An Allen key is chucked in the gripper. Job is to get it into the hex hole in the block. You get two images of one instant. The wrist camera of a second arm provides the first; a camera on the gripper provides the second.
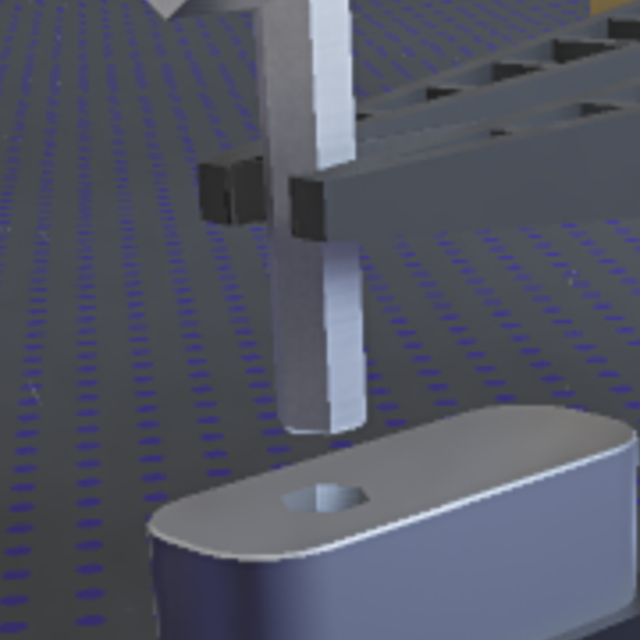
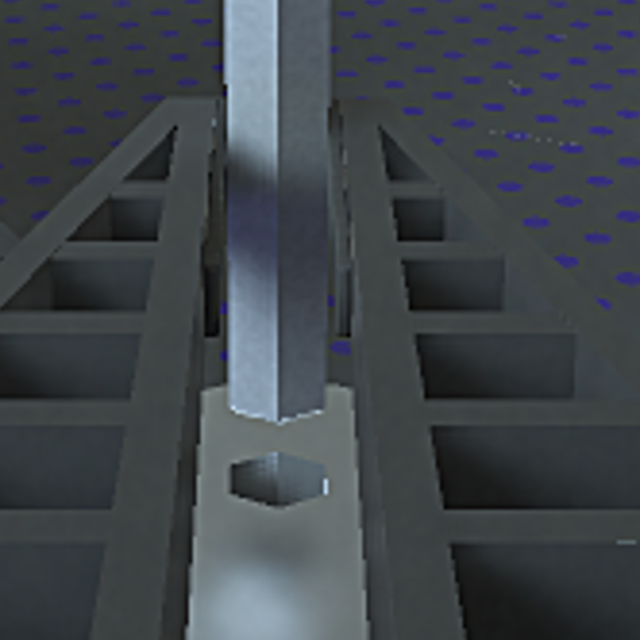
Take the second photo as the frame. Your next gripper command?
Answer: It's lined up and straight, so guide it straight in.
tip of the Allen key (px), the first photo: (322, 424)
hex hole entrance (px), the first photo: (325, 498)
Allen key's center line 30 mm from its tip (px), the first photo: (304, 77)
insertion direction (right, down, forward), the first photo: [0.04, 0.90, 0.44]
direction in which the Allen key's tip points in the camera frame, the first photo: [0.04, 0.90, 0.44]
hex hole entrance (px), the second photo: (278, 479)
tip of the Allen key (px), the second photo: (278, 401)
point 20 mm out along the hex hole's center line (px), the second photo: (278, 248)
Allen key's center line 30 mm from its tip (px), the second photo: (277, 33)
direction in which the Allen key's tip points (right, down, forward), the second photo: [0.00, 0.93, 0.36]
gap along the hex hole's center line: 0.0070 m
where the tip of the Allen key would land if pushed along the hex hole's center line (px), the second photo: (278, 479)
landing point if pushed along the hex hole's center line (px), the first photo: (325, 498)
